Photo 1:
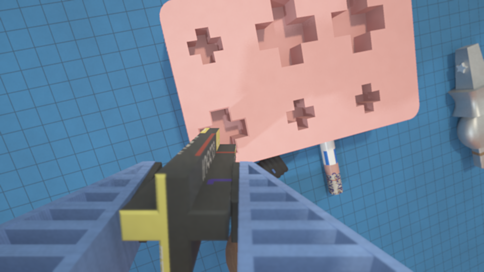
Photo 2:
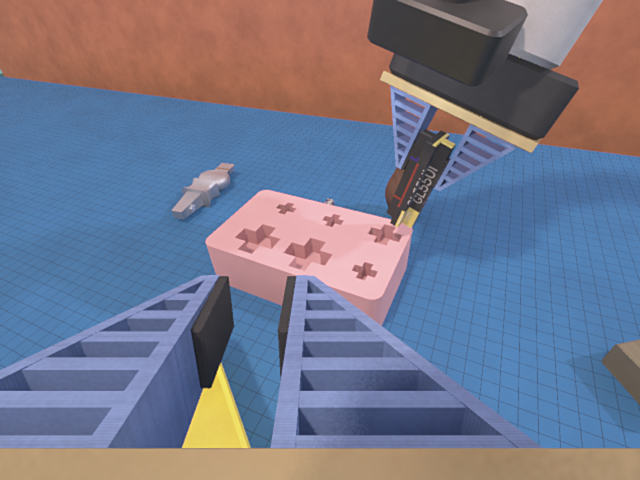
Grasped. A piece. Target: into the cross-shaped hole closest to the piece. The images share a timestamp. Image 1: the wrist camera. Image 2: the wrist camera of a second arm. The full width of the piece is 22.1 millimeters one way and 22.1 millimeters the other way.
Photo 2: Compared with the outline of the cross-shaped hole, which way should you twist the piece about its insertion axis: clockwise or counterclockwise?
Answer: Twist it counterclockwise.
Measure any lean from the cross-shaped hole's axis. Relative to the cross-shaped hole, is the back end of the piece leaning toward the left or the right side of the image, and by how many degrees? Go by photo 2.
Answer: Toward the right side, 14 degrees
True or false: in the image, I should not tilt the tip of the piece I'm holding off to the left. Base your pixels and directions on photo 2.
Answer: True
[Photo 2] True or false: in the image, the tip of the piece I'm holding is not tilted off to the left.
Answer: False
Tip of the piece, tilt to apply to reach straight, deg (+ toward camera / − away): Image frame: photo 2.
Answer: 4°
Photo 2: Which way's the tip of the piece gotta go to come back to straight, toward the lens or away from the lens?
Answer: Toward
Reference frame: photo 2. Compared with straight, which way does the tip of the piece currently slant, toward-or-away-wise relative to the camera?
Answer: Away from the camera
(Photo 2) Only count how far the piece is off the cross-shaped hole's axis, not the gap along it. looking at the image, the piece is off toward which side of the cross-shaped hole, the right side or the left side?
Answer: the right side
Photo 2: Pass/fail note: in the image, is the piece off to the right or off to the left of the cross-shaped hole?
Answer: Off to the right
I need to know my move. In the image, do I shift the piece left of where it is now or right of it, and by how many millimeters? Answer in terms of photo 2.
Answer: Left of it, 10 mm
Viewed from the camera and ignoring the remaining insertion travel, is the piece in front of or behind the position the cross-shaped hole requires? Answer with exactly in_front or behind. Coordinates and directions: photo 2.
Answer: behind
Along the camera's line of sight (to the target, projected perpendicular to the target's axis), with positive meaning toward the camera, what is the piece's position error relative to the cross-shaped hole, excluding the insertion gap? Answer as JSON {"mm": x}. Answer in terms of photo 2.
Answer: {"mm": -3}
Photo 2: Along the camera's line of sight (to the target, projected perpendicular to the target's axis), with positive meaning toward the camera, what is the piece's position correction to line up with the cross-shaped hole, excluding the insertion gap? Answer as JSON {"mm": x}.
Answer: {"mm": 3}
